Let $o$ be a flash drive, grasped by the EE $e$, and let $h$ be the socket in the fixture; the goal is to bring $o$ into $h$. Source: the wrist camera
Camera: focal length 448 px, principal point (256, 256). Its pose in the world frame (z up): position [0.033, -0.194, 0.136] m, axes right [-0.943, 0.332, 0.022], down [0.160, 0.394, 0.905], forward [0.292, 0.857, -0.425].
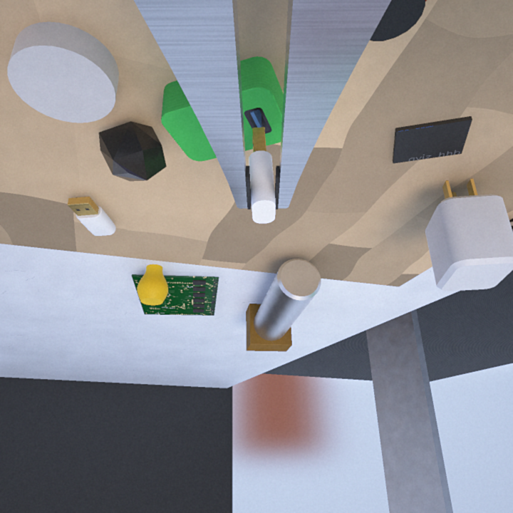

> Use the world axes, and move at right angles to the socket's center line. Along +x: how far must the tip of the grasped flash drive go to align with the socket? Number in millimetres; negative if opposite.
-0.1
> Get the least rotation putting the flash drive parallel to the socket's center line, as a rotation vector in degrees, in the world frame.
[-1, 2, 0]
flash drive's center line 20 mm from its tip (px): (261, 181)
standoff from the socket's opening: 8.0 mm
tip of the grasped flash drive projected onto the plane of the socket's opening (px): (258, 121)
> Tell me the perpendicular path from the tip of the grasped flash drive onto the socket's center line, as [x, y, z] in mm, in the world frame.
[-0.1, 0.1, 0.0]
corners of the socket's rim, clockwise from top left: (246, 112), (259, 109), (269, 130), (257, 133)
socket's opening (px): (258, 121)
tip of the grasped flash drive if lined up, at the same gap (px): (258, 138)
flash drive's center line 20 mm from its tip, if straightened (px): (259, 182)
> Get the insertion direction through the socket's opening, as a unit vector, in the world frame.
[0.00, 0.00, -1.00]
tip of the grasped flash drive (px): (258, 138)
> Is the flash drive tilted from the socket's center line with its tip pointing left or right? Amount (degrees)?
2 degrees left
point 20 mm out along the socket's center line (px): (259, 164)
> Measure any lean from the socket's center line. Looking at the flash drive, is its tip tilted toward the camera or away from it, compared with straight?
away
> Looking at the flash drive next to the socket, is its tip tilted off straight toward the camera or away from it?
Its tip is tilted off away from the camera.
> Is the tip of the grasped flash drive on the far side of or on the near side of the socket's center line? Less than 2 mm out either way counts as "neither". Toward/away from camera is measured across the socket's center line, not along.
neither
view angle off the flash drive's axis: 48 degrees
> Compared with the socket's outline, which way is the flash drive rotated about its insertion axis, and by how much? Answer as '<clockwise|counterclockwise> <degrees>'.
clockwise 19
